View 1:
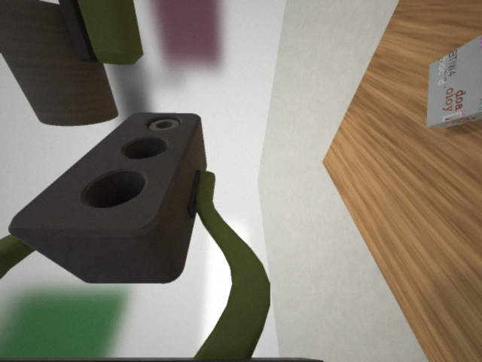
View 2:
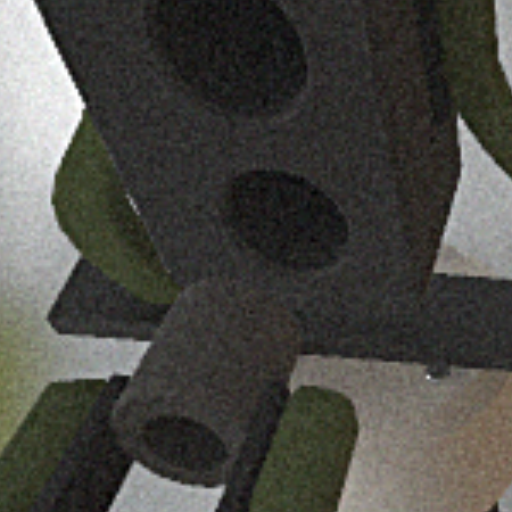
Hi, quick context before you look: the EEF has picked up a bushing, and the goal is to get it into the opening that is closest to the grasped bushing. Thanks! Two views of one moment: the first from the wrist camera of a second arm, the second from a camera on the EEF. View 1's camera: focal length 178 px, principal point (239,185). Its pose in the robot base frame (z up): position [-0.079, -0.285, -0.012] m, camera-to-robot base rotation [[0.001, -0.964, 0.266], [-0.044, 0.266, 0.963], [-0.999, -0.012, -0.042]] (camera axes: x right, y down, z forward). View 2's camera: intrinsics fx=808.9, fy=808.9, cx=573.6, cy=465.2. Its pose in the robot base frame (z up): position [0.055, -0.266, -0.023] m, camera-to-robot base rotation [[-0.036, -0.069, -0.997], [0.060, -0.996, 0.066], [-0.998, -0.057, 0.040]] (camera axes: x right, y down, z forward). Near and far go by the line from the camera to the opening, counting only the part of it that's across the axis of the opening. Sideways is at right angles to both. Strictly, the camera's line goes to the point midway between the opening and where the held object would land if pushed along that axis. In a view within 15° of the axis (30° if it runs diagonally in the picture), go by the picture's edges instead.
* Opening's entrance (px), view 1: (115,185)

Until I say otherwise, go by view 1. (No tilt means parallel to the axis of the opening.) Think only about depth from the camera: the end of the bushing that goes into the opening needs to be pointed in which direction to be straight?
Away from the camera

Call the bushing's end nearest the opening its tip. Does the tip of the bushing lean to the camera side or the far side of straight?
It leans to the camera side, by 2°.
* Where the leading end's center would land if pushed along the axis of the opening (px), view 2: (290,218)

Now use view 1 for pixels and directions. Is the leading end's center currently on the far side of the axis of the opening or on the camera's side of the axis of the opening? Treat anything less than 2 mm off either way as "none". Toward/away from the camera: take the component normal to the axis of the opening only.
none
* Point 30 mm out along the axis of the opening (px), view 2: (217,373)
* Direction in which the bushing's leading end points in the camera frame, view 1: [-0.08, 0.80, 0.59]
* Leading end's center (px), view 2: (238,330)
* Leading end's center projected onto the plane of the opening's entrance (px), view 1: (121,183)

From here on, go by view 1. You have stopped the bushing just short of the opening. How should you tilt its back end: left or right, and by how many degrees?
Left, 7°

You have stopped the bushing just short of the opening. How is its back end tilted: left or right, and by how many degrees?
Right, 7°
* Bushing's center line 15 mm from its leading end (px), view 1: (51,42)
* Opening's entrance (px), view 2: (286,226)
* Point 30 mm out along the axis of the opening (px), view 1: (56,90)
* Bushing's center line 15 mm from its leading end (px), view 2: (201,409)
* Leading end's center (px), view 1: (82,115)
